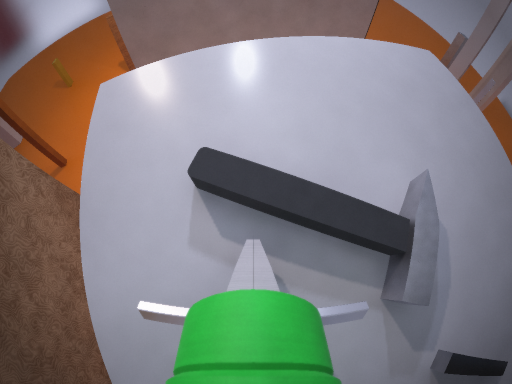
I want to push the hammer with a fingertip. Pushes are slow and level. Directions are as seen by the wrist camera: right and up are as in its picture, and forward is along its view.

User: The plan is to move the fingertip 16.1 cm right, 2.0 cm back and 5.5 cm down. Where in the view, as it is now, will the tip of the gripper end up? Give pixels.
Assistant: [433, 295]

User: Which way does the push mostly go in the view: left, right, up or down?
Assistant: right

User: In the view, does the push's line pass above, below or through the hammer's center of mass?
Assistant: Below it

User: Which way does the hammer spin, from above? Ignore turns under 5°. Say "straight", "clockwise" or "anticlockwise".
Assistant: anticlockwise

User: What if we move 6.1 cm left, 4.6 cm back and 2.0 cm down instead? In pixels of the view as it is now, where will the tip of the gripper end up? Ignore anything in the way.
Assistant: [147, 291]

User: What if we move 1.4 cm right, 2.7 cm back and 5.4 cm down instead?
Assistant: [273, 328]
